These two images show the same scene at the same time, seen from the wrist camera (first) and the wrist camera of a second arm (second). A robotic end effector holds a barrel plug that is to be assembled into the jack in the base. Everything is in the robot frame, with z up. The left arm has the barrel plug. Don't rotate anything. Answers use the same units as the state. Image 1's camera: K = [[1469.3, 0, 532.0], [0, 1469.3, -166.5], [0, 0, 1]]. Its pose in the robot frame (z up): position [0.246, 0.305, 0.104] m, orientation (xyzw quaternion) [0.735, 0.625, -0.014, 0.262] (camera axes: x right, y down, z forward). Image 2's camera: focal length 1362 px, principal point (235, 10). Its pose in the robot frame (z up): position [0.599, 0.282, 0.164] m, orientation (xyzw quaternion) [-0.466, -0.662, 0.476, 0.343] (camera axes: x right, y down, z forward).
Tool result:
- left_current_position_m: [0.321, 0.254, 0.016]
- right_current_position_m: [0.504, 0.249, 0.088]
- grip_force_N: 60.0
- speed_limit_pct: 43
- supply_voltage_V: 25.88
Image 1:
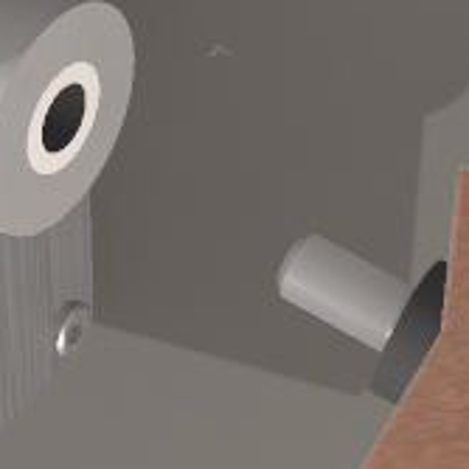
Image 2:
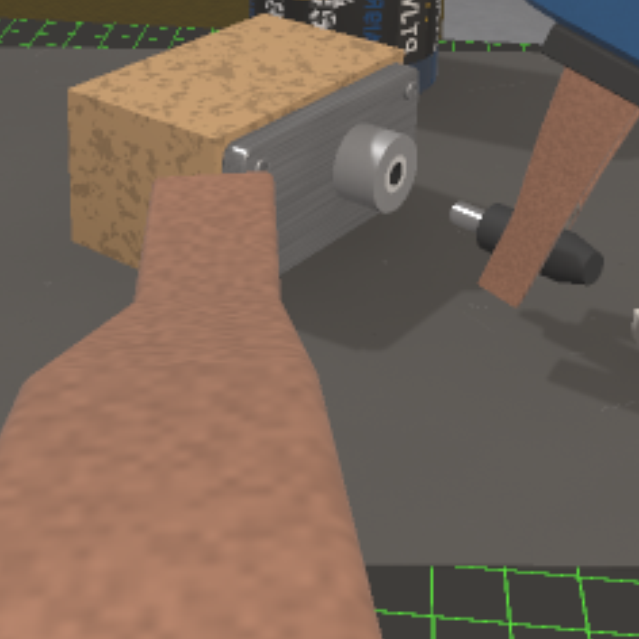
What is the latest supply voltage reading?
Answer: 25.88 V

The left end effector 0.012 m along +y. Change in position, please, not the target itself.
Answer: [0.000, 0.012, 0.000]
